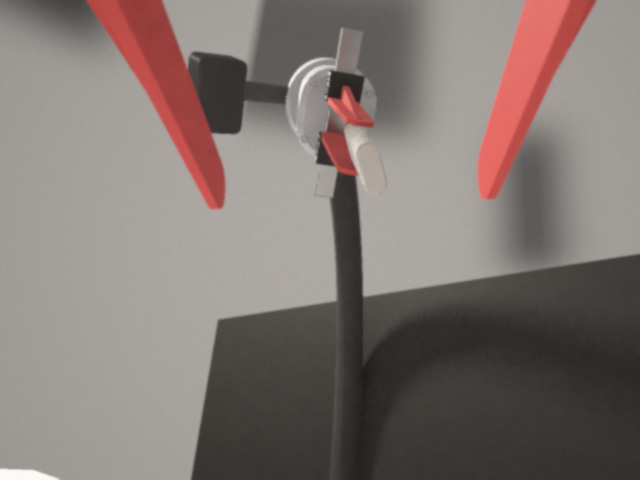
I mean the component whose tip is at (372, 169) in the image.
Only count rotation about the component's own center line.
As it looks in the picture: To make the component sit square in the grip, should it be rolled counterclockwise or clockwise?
Clockwise
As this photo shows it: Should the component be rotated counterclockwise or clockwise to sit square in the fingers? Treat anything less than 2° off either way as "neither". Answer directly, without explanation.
Clockwise
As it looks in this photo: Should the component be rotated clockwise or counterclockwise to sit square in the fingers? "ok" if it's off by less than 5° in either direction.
Clockwise
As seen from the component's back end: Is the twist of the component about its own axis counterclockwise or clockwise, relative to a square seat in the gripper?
Clockwise
